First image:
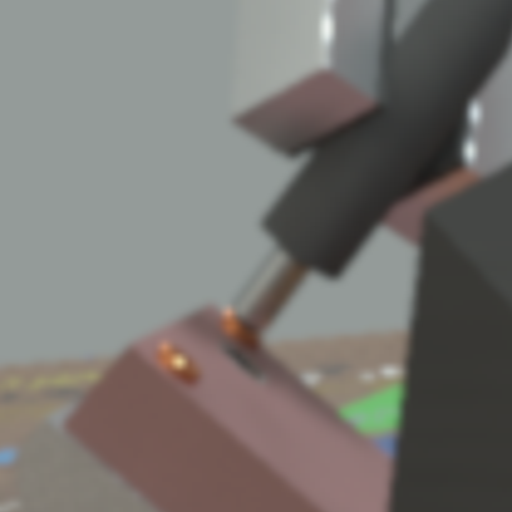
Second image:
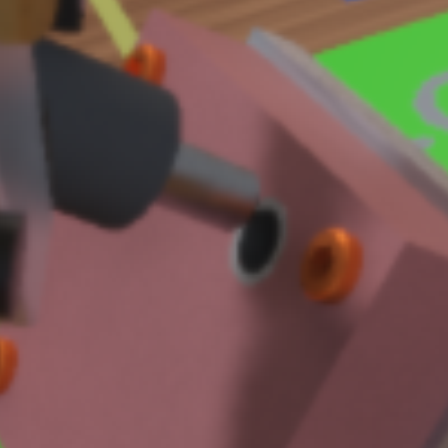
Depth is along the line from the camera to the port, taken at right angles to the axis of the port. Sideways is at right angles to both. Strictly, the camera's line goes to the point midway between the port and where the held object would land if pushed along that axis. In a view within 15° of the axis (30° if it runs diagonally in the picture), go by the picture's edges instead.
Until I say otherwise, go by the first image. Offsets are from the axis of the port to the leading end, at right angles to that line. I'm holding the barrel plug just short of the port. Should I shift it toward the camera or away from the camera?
I should shift it toward the camera.

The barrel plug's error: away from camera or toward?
Away from the camera.

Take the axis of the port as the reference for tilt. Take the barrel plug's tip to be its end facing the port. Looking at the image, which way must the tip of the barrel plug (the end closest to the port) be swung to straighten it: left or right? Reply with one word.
left

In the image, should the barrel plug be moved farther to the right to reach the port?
Yes
